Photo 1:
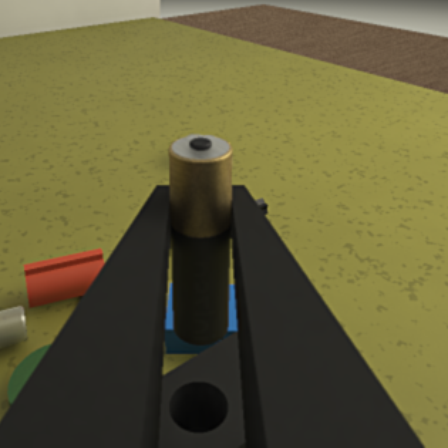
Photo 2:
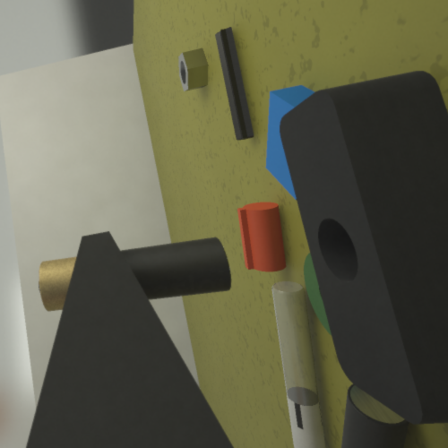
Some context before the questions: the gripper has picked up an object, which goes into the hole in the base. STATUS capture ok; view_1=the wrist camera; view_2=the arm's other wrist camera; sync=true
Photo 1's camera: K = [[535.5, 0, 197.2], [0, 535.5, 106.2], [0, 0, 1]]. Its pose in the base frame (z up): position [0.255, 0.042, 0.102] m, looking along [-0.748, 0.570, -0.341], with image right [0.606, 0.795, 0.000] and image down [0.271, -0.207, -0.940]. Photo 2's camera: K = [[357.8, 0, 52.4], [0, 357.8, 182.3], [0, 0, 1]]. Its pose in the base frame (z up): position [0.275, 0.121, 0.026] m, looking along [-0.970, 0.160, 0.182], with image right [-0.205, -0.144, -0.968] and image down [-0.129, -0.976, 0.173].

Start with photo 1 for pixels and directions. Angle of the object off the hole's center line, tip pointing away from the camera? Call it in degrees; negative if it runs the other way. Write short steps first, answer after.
If it were straight, the object would be seen about 48° from end-on
It's seen about 48° from end-on
Its back end leans 48 - 48 = 0°
Answer: 0
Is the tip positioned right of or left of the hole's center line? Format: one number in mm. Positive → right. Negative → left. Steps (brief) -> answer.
Tip at (200, 325), hole at (198, 406)
Gap along the axis ≈ 27.8 mm
Pushed straight in, it lands at (200, 407)
Its miss has a component of 1.9 px right
Scale that way ≈ 3.66 px/mm
Offset = 1.9 / 3.66 = 0.5 mm
Answer: 0.5
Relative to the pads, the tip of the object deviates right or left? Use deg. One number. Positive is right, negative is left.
0
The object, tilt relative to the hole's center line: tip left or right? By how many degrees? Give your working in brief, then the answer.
Tip at (200, 325)
50 mm back along its center line: (200, 146)
If it were straight, that would be at (201, 146)
The difference has a component of 0.6 px left
At about 4.47 px/mm, that's 0.6 / 4.47 = 0.1 mm
Its back end leans asin(0.1 / 50) = 0° that way
Answer: 0°
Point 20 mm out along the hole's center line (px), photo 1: (198, 348)
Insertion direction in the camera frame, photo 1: [0.00, 0.94, 0.34]
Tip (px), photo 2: (222, 263)
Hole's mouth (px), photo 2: (336, 249)
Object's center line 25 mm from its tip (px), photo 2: (129, 275)
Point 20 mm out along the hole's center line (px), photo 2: (253, 259)
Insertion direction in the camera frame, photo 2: [0.97, -0.17, -0.18]
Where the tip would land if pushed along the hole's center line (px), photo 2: (337, 248)
